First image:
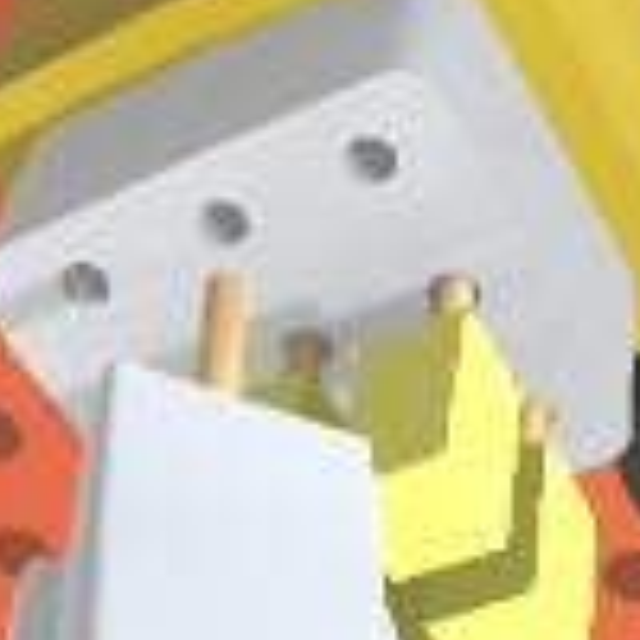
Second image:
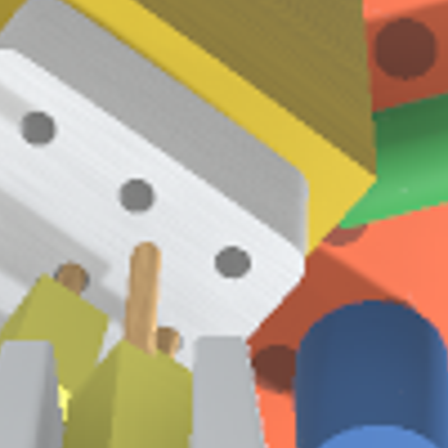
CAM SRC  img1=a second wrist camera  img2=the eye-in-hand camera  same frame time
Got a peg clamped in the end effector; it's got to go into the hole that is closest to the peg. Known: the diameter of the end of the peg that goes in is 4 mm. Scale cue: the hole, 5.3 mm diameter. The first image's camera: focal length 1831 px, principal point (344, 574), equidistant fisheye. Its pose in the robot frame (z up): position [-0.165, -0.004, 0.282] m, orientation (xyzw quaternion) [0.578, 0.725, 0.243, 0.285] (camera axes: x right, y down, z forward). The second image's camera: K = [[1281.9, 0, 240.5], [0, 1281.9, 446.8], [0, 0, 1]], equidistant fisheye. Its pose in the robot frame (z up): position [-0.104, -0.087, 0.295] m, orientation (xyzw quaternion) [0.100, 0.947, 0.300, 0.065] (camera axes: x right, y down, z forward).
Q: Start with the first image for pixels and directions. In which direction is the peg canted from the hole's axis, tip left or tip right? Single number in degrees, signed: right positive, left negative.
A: -7
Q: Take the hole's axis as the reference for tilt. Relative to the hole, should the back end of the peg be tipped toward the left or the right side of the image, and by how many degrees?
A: Toward the left side, 7 degrees
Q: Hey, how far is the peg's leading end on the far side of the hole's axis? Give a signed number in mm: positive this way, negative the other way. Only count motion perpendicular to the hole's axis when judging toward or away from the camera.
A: -2.9
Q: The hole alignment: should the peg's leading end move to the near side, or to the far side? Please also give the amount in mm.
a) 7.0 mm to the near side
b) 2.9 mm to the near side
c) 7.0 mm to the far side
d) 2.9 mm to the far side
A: d
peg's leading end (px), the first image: (226, 288)
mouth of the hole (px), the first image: (222, 223)
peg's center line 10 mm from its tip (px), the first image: (221, 350)
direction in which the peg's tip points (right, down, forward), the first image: [-0.01, -0.68, 0.74]
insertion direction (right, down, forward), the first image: [0.13, -0.68, 0.72]
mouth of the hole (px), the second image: (136, 196)
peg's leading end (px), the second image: (146, 254)
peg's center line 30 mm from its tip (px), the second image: (133, 399)
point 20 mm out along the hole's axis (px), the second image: (116, 259)
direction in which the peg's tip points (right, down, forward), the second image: [-0.01, -0.68, 0.74]
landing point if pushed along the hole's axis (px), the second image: (158, 209)
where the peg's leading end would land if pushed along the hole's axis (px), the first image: (252, 208)
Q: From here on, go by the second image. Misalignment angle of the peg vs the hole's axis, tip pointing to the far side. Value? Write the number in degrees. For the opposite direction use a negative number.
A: -6
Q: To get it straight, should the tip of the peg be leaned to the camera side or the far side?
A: Lean it 6° to the far side.
